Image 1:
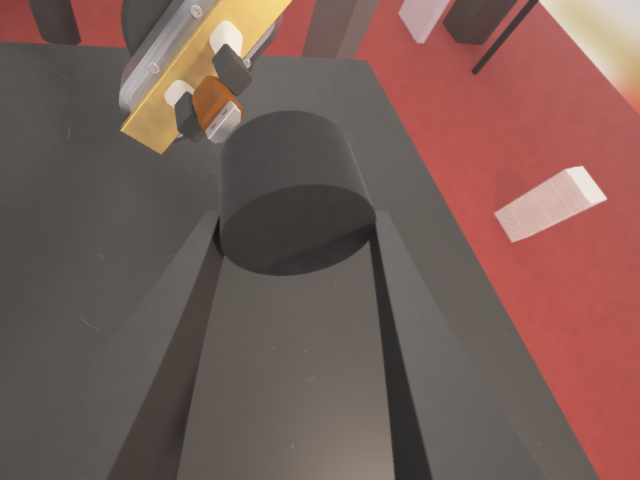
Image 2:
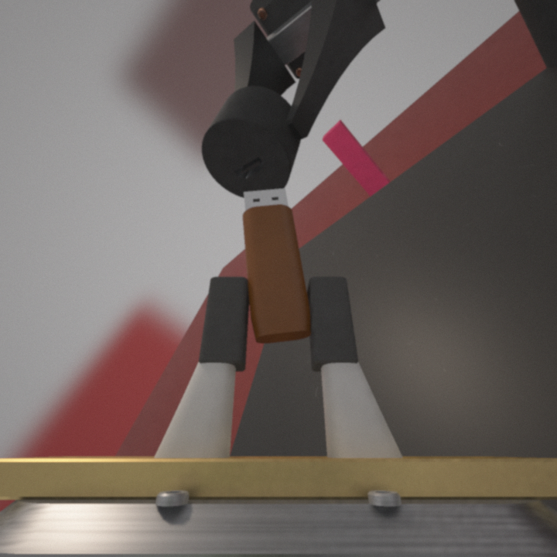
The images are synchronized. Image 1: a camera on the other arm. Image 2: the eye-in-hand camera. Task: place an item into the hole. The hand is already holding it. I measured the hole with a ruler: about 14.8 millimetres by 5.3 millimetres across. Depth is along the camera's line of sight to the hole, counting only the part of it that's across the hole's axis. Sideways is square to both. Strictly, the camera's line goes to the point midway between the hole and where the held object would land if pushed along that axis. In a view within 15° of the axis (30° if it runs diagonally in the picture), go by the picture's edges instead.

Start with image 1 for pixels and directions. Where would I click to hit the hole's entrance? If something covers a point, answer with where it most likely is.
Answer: [287, 175]
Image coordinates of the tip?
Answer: [226, 127]
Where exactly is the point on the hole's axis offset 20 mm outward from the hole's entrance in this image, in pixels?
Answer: [279, 133]
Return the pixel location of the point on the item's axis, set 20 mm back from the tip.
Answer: [218, 110]
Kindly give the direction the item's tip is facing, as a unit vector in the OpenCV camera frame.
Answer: [0.39, 0.58, -0.71]
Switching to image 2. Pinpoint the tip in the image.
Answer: [264, 194]
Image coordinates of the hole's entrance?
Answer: [249, 169]
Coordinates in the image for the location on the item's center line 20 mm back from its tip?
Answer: [271, 243]
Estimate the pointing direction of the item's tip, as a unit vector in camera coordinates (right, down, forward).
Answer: [-0.12, -0.89, 0.44]
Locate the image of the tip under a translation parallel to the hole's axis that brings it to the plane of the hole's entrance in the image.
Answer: [280, 150]
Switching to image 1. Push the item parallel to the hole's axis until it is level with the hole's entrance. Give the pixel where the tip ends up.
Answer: [229, 181]
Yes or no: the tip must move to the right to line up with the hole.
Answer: yes
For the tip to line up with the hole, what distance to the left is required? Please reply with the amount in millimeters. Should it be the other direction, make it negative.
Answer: -17.0
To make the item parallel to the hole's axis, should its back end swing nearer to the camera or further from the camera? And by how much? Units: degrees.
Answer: nearer, 18 degrees
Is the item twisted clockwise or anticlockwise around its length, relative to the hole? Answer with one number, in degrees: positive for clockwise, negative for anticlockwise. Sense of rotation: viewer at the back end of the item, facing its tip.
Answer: 38
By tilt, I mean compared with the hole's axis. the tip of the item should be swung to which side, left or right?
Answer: left
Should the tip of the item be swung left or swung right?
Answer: It should be swung left.
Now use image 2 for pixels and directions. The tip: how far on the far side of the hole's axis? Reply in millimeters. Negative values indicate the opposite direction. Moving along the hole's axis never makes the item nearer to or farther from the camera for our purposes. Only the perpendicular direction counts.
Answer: -14.7
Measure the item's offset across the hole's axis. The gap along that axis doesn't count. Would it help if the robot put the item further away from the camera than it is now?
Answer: Yes
